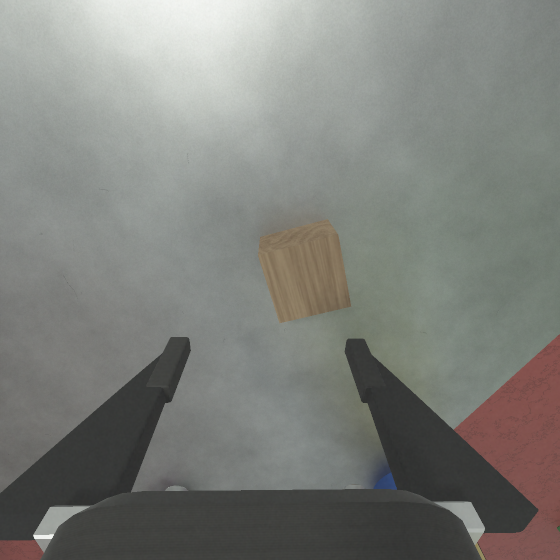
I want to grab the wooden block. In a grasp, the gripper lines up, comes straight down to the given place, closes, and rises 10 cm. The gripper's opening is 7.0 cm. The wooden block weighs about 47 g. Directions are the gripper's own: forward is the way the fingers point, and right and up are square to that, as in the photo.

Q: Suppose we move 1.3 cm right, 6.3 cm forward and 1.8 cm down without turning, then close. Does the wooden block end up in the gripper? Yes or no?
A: No

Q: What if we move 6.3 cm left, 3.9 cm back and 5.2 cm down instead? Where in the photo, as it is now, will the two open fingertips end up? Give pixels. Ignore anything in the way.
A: [20, 511] and [197, 509]

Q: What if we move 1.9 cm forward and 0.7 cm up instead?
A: [198, 308] and [338, 310]

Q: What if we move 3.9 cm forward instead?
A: [207, 299] and [329, 301]

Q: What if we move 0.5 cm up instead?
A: [189, 335] and [346, 336]

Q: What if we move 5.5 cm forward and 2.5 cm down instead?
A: [215, 320] and [321, 322]

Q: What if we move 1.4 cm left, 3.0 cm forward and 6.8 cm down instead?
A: [191, 399] and [299, 399]

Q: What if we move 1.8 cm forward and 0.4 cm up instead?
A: [198, 315] and [338, 317]
